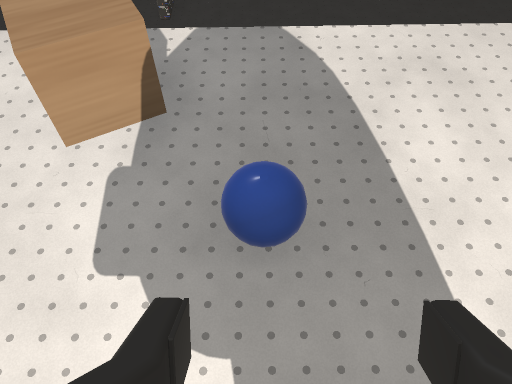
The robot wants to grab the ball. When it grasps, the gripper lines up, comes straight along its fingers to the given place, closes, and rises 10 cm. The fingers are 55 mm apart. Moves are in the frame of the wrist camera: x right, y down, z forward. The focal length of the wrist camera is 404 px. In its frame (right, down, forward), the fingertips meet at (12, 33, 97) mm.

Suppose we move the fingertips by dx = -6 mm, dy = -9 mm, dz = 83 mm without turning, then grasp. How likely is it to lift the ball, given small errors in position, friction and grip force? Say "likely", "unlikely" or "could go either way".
could go either way
